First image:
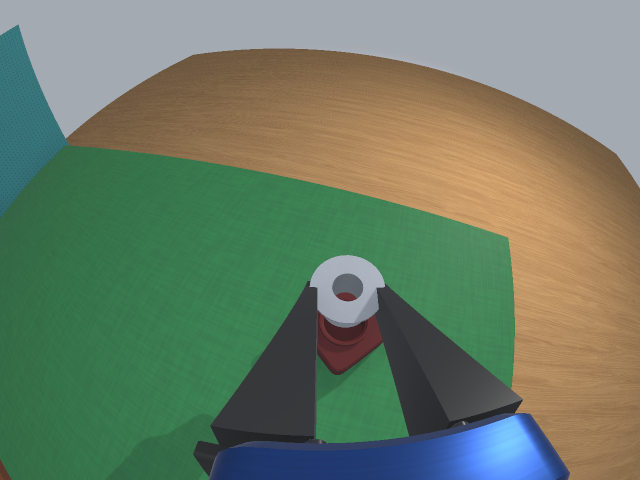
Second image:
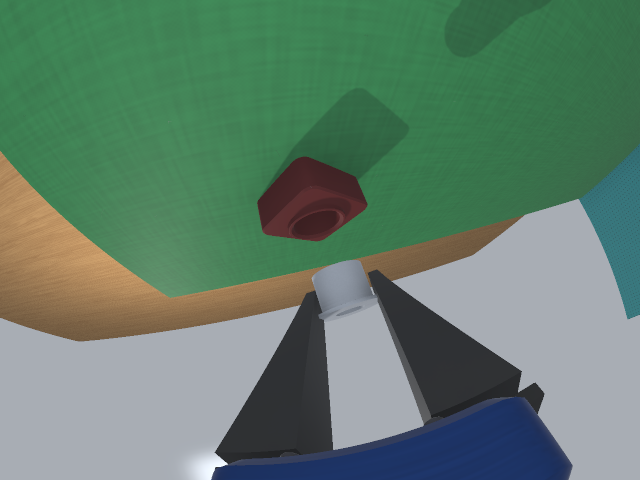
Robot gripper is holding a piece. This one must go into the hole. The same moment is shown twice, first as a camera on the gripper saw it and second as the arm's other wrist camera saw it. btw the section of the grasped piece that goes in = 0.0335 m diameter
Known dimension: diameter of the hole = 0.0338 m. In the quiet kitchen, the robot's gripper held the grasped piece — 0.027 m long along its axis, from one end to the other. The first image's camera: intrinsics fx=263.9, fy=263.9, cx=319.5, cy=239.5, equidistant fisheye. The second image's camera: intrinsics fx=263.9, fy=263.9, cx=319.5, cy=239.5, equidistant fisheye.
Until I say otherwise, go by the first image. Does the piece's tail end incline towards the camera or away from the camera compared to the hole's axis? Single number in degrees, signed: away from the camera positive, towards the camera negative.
-1

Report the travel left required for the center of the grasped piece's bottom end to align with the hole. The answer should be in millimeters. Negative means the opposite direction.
-2.6

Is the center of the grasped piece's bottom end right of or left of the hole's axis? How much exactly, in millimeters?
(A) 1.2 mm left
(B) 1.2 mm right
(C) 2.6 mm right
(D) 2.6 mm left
D

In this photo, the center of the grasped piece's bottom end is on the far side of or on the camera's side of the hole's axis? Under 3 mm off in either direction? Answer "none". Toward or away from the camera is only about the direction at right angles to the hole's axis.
none

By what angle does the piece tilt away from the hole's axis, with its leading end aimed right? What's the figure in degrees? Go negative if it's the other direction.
+2

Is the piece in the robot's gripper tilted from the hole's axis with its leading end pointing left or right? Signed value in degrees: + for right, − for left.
+2
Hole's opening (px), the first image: (344,320)
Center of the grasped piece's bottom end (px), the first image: (345,304)
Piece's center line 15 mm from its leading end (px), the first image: (346,295)
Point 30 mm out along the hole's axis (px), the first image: (348,306)
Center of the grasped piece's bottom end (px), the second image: (336,271)
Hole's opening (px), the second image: (317,225)
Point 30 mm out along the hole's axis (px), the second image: (330,264)
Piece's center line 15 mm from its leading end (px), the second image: (344,293)
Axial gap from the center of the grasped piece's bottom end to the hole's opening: 36.0 mm
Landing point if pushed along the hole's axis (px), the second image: (321,224)
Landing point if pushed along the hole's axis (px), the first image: (341,321)

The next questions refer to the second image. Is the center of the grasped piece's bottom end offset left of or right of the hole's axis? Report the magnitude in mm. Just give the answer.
2.8 mm right
